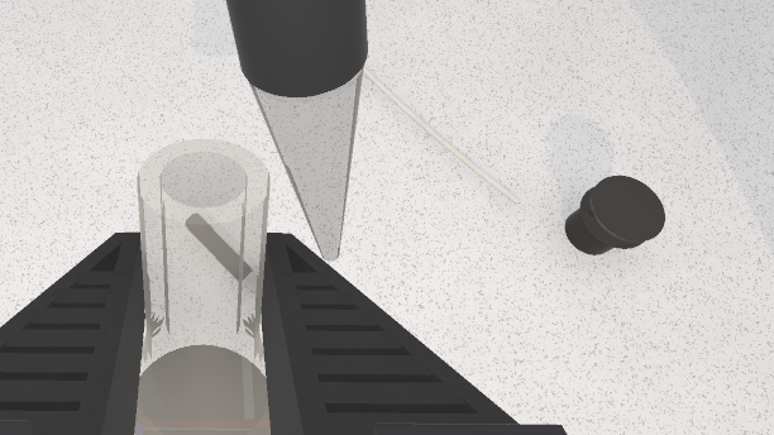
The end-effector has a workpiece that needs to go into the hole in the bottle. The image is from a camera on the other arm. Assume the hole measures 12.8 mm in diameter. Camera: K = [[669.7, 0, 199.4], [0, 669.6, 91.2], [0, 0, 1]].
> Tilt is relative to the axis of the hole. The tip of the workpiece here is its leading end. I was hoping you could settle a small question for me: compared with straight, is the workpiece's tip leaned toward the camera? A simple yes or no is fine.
No

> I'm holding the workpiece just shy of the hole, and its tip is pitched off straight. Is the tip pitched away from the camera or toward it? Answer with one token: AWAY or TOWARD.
AWAY

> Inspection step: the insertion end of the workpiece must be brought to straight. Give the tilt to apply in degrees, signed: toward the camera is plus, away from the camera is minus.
12°

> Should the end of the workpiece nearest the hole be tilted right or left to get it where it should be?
left

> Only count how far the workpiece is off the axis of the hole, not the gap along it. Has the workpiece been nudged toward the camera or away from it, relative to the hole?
Toward it

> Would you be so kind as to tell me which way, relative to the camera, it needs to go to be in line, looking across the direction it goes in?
Away from the camera

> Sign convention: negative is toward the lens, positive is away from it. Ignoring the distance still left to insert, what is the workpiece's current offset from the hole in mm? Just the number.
-15.9

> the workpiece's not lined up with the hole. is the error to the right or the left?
to the right

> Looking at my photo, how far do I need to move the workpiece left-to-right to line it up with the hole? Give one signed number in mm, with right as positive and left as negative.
-17.3 mm

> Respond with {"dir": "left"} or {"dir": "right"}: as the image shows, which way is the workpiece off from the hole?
{"dir": "right"}
